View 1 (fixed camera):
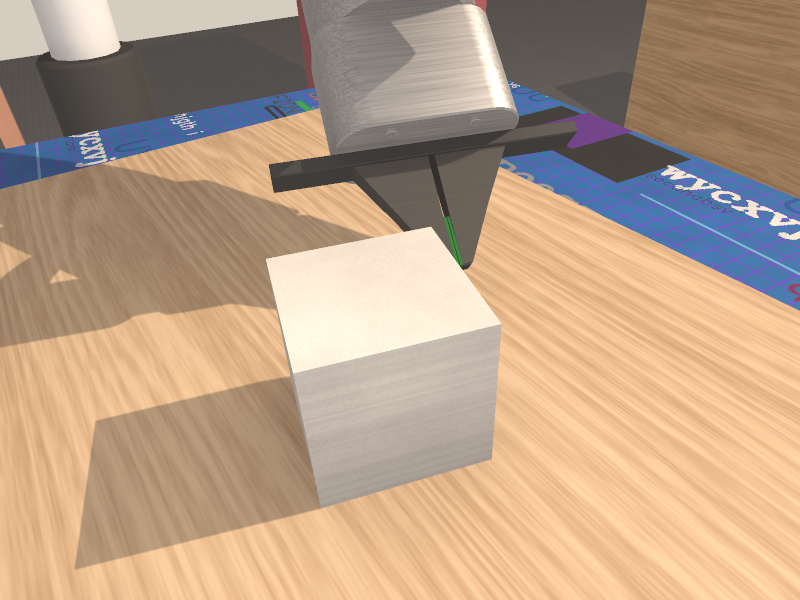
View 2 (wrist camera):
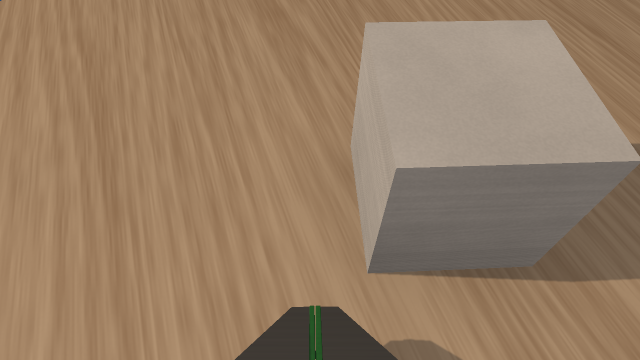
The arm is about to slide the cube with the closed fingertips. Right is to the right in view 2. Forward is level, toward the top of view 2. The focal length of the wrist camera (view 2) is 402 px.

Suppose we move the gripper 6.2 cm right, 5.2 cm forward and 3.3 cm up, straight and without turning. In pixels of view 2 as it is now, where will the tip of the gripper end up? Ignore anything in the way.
(555, 79)

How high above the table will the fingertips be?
5.4 cm

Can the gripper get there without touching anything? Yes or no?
No
